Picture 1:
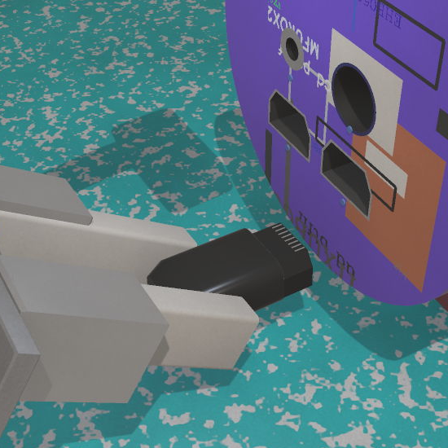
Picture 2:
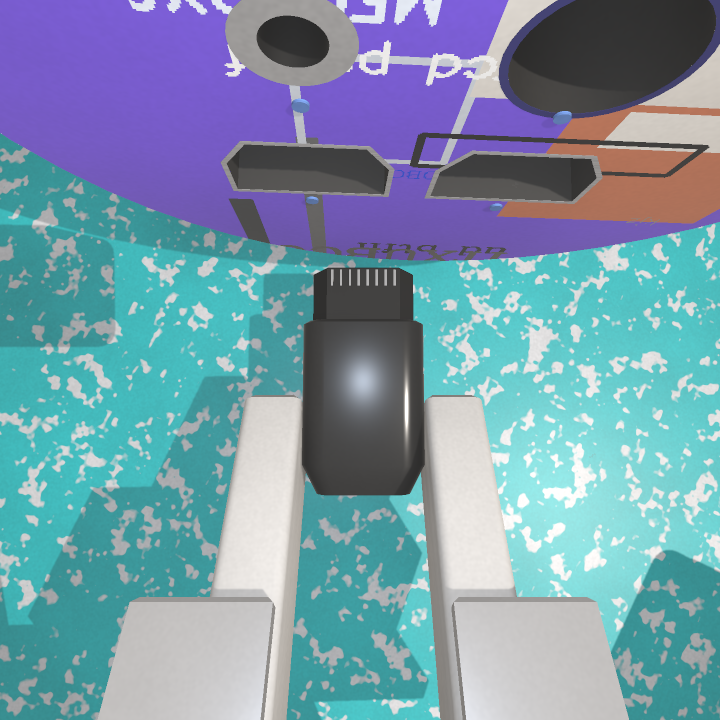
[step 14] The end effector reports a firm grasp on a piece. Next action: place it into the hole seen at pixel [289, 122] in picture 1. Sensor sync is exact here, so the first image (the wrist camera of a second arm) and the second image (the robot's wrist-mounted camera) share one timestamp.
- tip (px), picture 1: (293, 250)
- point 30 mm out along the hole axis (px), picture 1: (200, 151)
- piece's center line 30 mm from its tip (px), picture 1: (212, 284)
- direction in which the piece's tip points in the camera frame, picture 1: [0.88, -0.32, 0.36]
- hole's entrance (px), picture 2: (308, 171)
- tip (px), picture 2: (363, 275)
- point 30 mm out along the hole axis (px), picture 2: (301, 382)
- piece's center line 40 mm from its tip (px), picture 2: (363, 455)
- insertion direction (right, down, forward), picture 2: [0.02, -0.99, 0.12]
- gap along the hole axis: 2.6 mm
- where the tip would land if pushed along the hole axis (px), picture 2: (363, 264)
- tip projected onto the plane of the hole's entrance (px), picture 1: (300, 247)

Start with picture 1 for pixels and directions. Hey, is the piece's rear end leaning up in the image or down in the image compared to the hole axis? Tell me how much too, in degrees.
down, 1°

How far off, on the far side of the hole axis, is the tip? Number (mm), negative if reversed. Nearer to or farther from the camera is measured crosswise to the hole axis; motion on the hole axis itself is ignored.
23.2

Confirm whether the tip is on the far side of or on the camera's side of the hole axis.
far side

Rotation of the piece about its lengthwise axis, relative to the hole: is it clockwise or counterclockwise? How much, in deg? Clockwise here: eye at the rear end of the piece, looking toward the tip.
counterclockwise, 3°

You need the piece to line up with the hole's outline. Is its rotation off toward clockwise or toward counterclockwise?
It's off toward counterclockwise.

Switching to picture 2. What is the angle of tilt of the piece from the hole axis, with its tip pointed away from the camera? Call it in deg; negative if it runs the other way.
0
